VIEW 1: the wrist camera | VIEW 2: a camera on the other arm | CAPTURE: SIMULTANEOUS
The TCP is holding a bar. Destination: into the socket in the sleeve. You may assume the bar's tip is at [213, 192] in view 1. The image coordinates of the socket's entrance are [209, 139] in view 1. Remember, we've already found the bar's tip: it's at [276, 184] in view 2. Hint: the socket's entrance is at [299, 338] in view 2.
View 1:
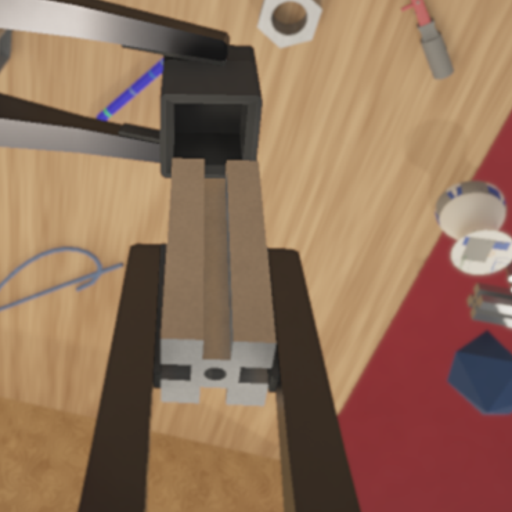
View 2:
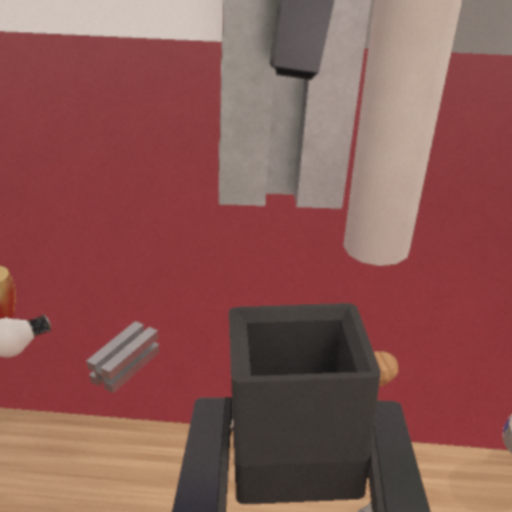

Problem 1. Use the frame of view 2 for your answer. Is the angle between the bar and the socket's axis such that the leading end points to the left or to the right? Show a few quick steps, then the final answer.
Leading end at [276, 184]
10 mm back along its center line: [280, 125]
If it were straight, that would be at [276, 125]
The difference has a component of 3.9 px to the right
At about 6.03 px/mm, that's 3.9 / 6.03 = 0.6 mm
Its tail end leans asin(0.6 / 10) = 3° that way, so its leading end points to the left
Final answer: Left

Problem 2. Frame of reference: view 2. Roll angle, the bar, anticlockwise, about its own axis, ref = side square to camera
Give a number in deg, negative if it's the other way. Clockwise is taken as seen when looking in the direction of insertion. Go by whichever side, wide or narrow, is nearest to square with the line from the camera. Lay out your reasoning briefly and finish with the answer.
Across its leading end, its midline runs from [219, 182] to [332, 186]
Square to the camera, that would run from [219, 180] to [333, 188]
So it's rolled about 6° anticlockwise
Final answer: 6
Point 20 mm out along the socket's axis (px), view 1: [210, 180]
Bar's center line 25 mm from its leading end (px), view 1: [214, 268]
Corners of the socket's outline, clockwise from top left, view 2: [246, 315], [341, 311], [359, 366], [250, 370]
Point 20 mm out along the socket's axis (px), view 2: [302, 247]
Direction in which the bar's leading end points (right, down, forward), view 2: [-0.06, 0.82, 0.57]
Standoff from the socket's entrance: 32.0 mm
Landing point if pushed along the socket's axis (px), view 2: [274, 339]
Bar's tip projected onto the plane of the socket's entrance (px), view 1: [210, 123]

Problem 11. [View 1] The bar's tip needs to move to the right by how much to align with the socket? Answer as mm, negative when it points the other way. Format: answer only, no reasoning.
-0.6
